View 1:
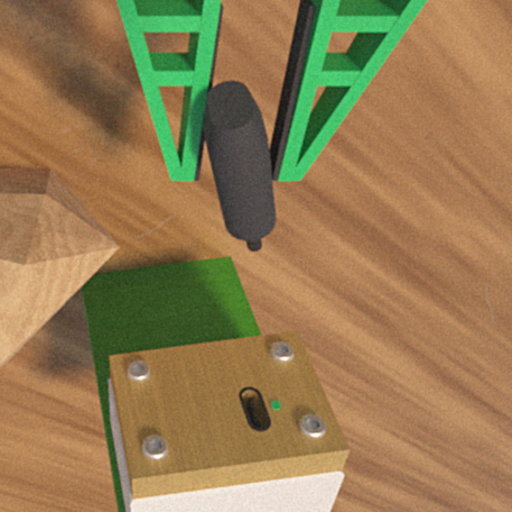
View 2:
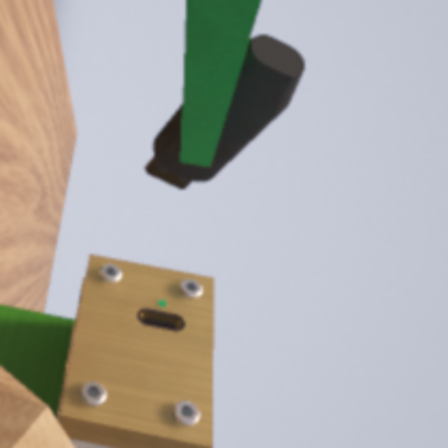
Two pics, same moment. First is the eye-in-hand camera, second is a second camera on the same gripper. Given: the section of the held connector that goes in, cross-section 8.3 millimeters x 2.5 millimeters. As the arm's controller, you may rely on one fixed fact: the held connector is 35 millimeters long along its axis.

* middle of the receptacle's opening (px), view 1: [254, 408]
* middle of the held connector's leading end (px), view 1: [251, 230]
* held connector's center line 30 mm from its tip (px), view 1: [233, 125]
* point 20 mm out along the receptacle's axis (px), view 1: [266, 348]
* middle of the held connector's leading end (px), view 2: [165, 177]
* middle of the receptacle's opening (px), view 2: [161, 319]
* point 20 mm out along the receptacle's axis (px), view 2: [180, 259]
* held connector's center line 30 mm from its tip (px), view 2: [259, 75]
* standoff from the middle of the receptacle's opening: 43.2 mm
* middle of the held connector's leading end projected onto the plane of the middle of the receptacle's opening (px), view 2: [125, 324]
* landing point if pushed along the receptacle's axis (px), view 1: [230, 379]
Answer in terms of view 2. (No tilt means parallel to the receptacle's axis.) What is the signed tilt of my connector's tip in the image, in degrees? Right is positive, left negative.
-17°
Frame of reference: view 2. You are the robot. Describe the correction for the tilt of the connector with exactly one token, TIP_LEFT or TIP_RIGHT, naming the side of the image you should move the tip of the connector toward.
TIP_RIGHT
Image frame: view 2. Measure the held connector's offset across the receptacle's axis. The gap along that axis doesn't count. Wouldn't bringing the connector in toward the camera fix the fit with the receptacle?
No
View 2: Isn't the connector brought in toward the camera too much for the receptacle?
Yes
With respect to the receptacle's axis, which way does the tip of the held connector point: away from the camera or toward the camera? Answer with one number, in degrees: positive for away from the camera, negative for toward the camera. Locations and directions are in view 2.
+13
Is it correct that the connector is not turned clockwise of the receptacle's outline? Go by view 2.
No
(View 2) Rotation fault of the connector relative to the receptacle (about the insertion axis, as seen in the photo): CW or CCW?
CW
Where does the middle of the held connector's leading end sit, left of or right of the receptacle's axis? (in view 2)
left
